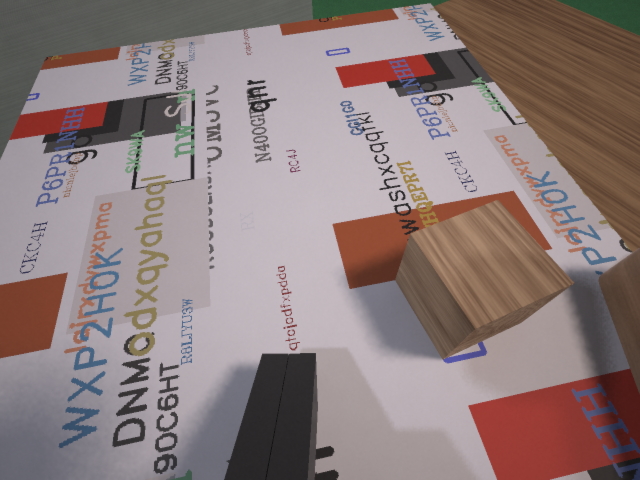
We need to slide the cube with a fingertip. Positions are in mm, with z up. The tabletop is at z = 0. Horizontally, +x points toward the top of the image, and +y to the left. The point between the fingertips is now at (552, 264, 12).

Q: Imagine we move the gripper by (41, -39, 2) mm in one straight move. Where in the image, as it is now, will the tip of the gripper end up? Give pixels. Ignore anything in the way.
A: (403, 256)

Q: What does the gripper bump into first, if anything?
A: The cube

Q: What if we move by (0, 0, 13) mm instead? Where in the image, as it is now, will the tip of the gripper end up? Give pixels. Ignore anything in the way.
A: (285, 370)

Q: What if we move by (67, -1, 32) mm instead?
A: (293, 143)

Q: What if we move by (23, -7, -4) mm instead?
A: (315, 312)

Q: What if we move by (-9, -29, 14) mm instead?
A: (398, 406)
